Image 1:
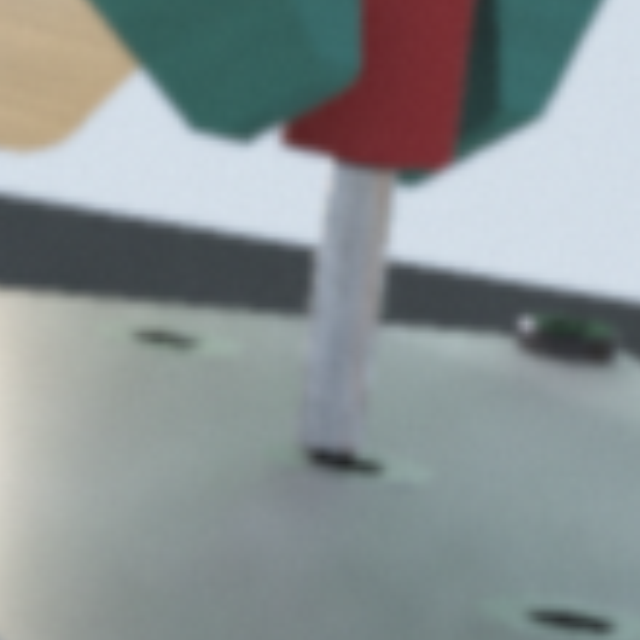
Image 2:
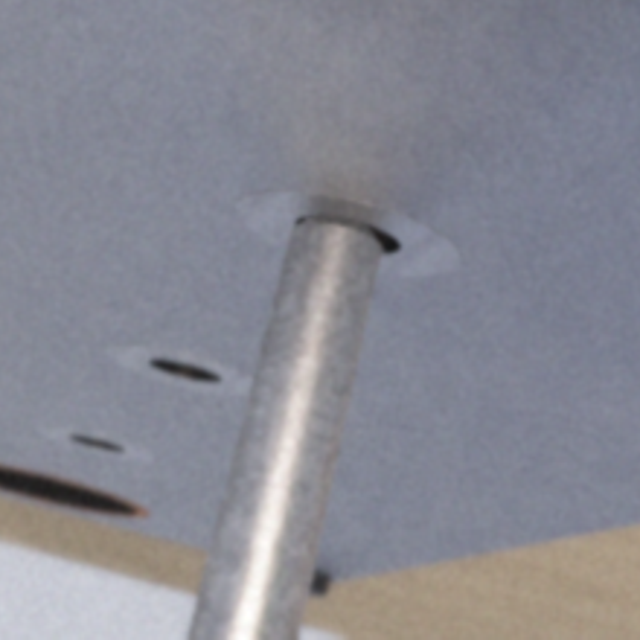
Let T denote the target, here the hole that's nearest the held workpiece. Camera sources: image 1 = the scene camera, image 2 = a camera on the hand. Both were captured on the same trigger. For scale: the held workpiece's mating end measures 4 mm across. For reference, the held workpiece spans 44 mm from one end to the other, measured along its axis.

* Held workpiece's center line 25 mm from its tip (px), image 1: (379, 40)
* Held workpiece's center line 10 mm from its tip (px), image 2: (277, 490)
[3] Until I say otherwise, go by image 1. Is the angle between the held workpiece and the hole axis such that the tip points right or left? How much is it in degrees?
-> 0°
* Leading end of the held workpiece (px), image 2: (339, 226)
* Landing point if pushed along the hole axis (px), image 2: (341, 221)
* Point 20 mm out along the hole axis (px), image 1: (388, 133)
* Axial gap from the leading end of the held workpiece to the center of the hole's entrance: 0 mm
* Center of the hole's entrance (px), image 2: (348, 234)
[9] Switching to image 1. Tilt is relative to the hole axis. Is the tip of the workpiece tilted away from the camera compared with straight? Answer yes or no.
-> no
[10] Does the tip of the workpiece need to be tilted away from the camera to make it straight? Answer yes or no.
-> yes
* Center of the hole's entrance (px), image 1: (346, 464)
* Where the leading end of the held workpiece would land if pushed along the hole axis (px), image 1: (326, 458)
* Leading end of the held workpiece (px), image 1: (326, 454)
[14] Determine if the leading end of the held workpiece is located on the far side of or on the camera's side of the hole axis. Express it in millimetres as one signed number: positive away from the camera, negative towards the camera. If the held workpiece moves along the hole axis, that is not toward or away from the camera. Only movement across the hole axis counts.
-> 1
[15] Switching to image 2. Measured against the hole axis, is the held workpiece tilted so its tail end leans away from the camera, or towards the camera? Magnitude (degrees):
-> Towards, 2°
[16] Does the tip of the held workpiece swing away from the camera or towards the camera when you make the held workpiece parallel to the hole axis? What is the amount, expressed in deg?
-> Towards, 2°
